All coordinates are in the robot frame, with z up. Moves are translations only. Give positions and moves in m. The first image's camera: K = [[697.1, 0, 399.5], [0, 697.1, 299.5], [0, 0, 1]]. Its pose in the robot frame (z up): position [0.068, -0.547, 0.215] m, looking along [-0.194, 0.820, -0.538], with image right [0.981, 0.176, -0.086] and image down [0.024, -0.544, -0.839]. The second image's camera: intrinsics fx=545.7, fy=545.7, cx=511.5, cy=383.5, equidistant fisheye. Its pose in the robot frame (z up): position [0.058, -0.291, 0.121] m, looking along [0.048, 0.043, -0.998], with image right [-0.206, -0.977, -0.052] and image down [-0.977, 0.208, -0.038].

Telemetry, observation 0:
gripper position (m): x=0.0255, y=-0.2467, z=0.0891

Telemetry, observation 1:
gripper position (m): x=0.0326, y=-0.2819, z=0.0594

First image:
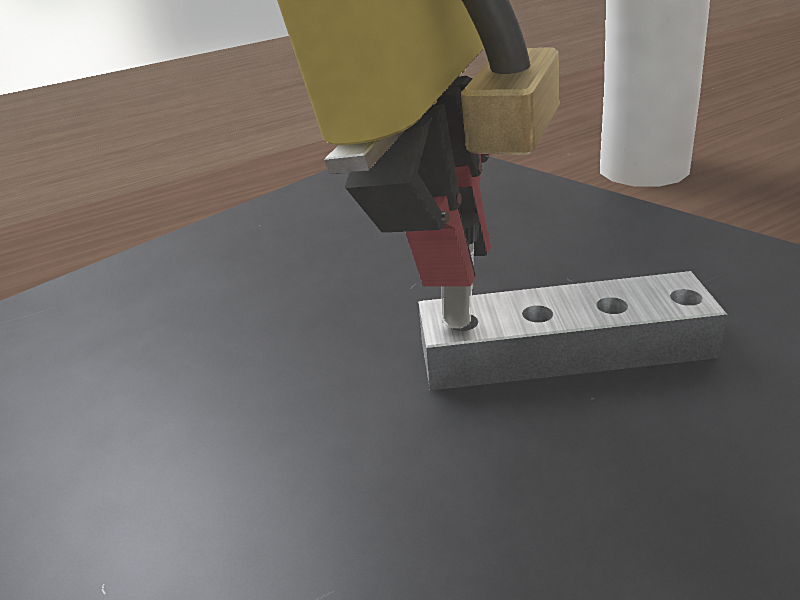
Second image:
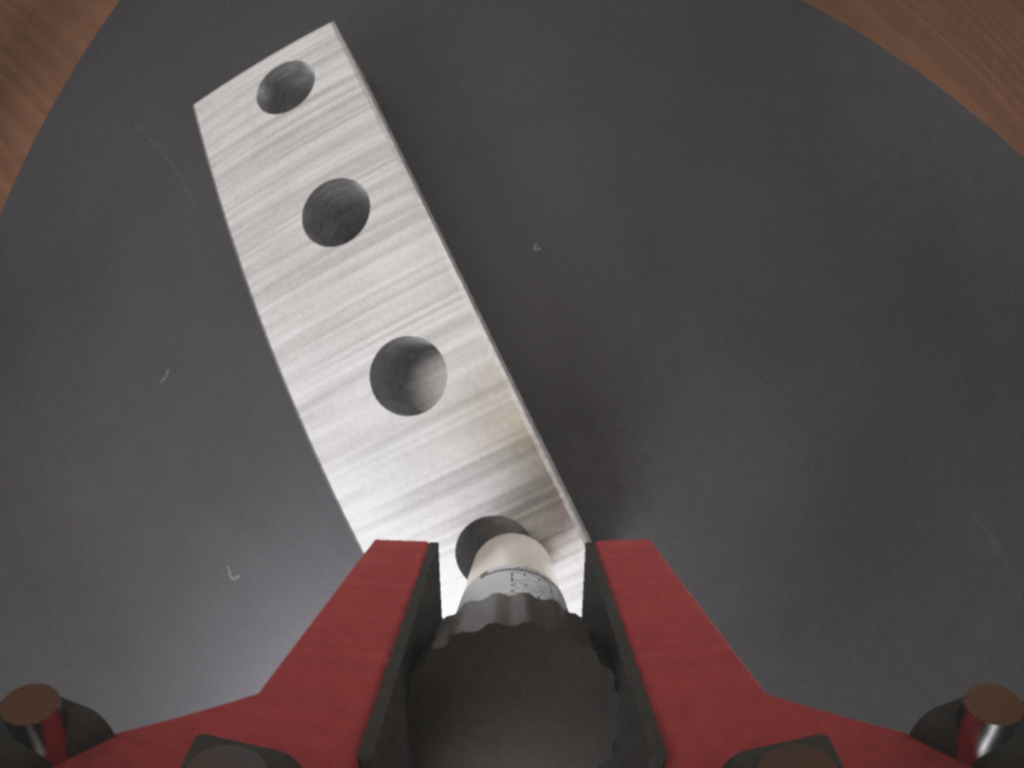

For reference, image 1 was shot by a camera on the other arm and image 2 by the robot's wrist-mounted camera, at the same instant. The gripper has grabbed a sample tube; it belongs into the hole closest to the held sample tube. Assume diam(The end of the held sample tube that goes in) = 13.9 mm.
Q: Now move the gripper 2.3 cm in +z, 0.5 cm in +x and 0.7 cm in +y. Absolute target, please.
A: x=0.0376, y=-0.2749, z=0.0824
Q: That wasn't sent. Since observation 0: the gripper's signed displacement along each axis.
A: x=0.0071, y=-0.0352, z=-0.0297
